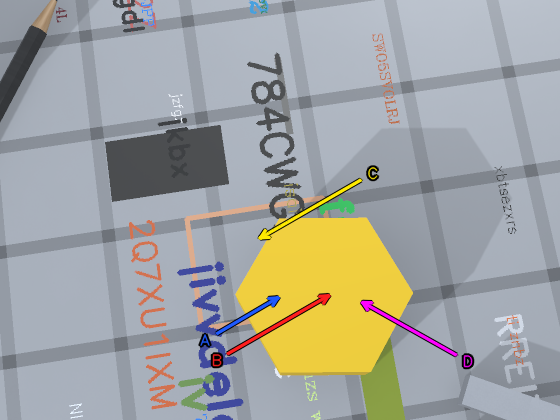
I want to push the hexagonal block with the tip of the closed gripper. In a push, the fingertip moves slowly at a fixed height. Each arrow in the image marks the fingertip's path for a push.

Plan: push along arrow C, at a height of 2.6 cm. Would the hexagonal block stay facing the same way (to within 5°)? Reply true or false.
false
